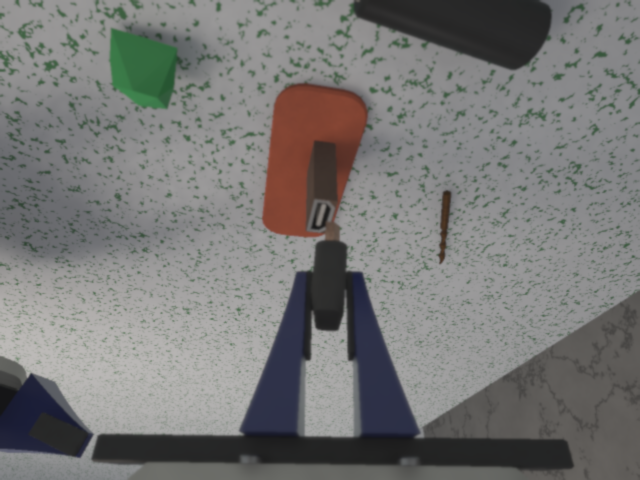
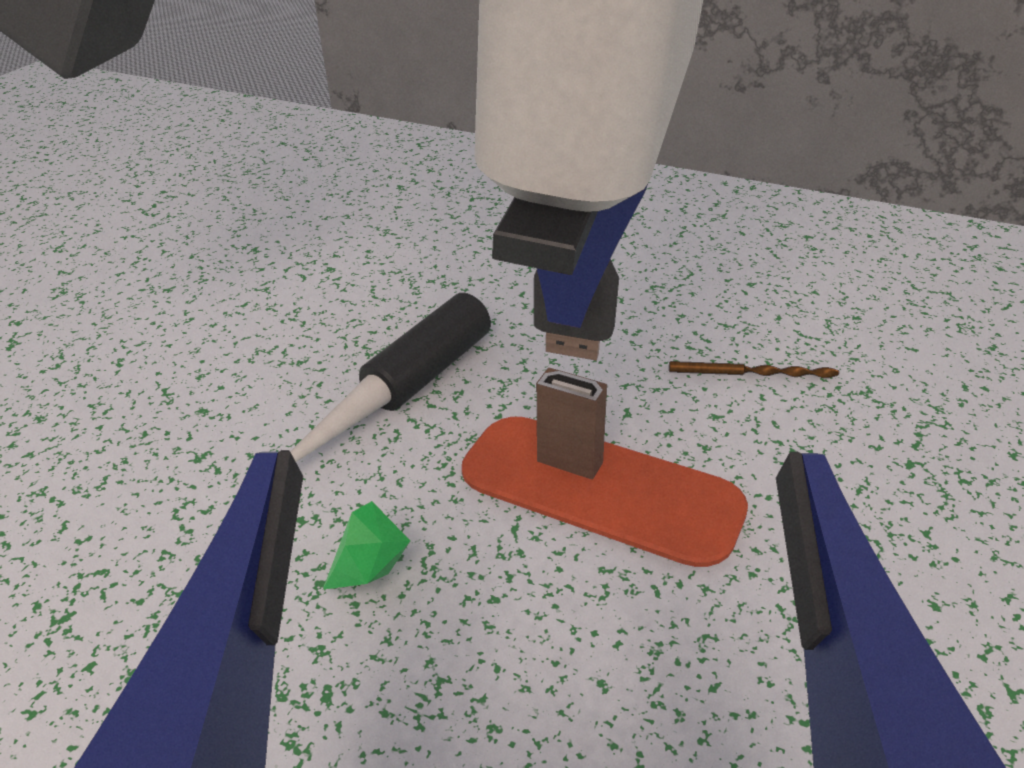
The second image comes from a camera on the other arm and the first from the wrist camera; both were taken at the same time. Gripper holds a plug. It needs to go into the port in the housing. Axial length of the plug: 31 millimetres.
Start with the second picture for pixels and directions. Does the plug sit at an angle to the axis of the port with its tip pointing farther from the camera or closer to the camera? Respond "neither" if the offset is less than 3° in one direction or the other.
farther
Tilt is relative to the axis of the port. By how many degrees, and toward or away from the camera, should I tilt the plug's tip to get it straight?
5 degrees, toward the camera.
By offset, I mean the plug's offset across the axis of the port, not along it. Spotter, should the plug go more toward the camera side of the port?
Yes
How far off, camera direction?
4 mm too far from the camera.
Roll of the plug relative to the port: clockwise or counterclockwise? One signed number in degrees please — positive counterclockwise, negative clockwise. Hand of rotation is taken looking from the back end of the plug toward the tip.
11
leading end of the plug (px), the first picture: (333, 234)
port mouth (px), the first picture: (321, 217)
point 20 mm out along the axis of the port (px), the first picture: (321, 266)
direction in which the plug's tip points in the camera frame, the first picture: [0.08, -0.82, 0.56]
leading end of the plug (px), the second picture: (572, 351)
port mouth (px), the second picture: (571, 384)
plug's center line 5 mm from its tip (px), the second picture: (573, 337)
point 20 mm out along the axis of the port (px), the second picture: (572, 322)
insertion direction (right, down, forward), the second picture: [0.02, 0.78, 0.63]
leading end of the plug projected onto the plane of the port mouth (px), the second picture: (572, 374)
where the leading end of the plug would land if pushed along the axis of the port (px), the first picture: (332, 215)
